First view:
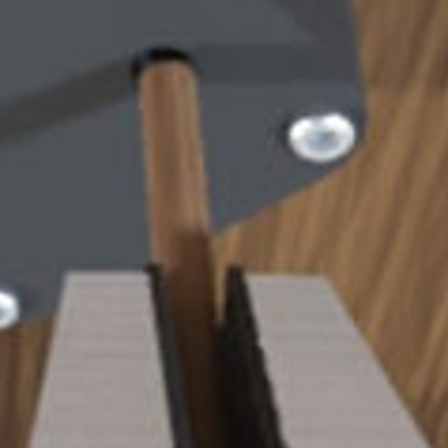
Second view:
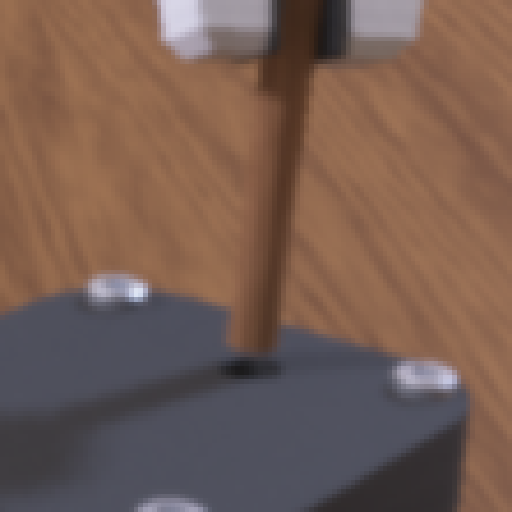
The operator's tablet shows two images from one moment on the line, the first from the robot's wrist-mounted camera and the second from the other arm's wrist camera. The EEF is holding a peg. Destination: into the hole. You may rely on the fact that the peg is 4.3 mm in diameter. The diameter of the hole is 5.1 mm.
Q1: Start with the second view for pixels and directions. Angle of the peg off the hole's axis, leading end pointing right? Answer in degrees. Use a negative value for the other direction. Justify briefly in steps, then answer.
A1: Leading end at (252, 344)
20 mm back along its center line: (280, 113)
If it were straight, that would be at (268, 112)
The difference has a component of 12.3 px right
At about 12.41 px/mm, that's 12.3 / 12.41 = 1.0 mm
Its back end leans asin(1.0 / 20) = 3° that way, so its leading end points left
=> -3
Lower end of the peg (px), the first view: (167, 80)
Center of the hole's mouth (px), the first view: (163, 70)
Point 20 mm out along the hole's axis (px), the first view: (166, 267)
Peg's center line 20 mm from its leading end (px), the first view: (184, 283)
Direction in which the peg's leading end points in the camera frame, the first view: [0.00, -0.69, 0.72]
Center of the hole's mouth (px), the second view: (250, 368)
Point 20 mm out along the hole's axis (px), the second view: (266, 138)
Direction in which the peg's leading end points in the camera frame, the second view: [-0.11, 0.88, 0.46]
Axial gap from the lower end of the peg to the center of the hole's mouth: 1.9 mm
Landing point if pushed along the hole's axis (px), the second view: (251, 365)
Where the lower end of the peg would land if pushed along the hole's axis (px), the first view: (167, 63)
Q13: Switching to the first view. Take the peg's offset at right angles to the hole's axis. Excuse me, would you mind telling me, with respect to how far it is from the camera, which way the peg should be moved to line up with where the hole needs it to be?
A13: Farther from the camera
